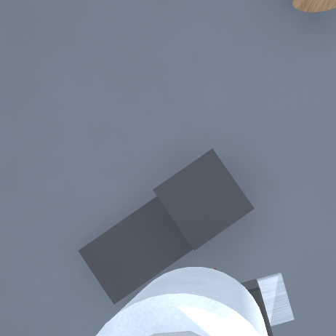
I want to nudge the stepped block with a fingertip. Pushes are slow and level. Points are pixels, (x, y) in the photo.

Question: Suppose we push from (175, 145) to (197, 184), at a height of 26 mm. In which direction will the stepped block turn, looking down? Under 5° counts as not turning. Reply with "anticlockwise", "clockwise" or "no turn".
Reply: clockwise
